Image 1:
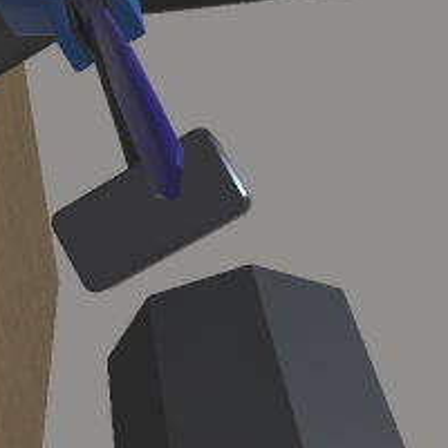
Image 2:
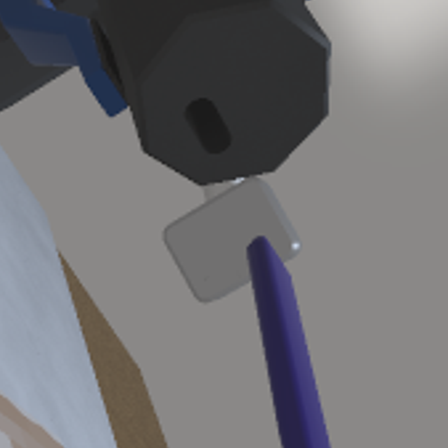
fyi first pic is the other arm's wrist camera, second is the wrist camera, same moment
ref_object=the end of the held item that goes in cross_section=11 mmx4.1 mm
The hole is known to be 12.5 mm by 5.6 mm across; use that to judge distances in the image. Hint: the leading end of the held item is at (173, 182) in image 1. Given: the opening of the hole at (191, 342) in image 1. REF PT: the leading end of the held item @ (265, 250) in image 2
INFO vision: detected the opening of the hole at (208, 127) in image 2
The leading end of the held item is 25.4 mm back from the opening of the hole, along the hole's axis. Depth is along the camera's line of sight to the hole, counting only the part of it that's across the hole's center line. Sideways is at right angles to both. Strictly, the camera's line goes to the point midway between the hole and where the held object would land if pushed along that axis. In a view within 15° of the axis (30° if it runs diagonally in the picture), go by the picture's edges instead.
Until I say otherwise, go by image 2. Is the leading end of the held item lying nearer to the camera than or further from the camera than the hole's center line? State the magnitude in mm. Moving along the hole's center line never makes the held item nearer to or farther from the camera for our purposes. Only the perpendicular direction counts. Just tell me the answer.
10 mm further
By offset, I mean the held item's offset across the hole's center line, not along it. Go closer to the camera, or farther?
Closer.
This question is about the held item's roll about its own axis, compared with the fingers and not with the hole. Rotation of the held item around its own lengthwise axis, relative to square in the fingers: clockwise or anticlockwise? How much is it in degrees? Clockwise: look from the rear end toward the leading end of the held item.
32° anticlockwise
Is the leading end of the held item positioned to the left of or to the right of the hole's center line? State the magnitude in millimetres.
1 mm right
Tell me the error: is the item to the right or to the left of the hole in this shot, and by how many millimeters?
To the right, 1 millimeter
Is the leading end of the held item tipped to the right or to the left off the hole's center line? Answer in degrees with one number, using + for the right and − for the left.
7
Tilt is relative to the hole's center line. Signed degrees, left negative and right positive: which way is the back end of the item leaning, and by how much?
-7°
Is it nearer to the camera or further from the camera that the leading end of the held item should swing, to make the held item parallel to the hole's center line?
nearer
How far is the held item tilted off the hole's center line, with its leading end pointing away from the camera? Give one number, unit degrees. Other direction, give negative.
5
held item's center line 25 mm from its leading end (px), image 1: (141, 112)
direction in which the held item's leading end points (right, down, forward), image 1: [0.12, 0.61, -0.78]
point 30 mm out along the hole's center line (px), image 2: (250, 227)
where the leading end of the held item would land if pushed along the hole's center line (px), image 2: (230, 165)
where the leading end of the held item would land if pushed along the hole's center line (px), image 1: (196, 296)
